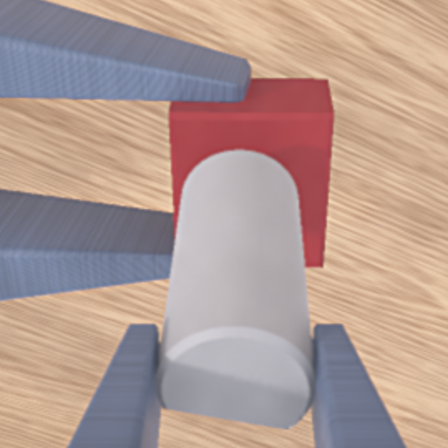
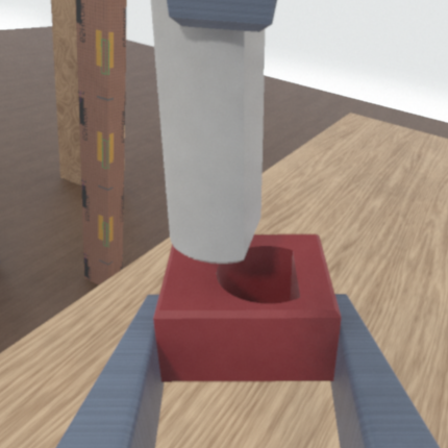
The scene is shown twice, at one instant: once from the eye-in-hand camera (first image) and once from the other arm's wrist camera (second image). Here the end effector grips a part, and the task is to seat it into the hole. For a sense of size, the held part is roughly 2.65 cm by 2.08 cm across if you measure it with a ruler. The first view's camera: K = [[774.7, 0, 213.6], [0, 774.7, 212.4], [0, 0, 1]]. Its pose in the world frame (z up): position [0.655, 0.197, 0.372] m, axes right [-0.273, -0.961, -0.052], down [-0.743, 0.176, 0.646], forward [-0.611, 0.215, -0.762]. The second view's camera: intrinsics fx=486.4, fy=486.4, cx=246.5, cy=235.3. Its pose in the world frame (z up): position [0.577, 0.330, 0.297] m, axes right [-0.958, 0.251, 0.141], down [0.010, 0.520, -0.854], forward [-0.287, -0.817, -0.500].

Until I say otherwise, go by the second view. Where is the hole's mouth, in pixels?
(267, 272)

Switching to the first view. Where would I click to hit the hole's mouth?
(241, 215)

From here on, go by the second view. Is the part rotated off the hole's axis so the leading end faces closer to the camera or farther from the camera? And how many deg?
Closer, 1°

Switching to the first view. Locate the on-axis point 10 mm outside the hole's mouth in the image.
(240, 237)

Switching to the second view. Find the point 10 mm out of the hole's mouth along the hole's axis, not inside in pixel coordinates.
(267, 239)

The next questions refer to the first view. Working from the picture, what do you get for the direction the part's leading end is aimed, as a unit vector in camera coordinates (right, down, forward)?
[0.04, -0.54, 0.84]

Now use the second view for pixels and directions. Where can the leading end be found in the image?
(223, 237)

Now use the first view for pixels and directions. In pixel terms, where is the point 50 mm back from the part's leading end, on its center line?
(236, 348)

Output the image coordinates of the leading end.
(239, 199)

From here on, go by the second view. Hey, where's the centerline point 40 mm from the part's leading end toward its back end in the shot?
(220, 73)

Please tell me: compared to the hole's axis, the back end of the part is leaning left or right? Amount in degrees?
0°

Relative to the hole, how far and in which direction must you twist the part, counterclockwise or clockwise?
Twist it 12° counterclockwise.

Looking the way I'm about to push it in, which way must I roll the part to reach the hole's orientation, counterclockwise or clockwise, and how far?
Counterclockwise, 12°.

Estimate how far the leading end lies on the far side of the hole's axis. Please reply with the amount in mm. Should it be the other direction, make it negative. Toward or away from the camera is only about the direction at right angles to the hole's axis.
-0.1

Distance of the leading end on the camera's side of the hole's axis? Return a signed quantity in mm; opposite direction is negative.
0.1

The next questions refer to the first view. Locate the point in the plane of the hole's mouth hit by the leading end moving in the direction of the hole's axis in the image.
(240, 176)

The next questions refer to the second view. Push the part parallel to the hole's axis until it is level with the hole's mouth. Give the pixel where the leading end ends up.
(224, 272)
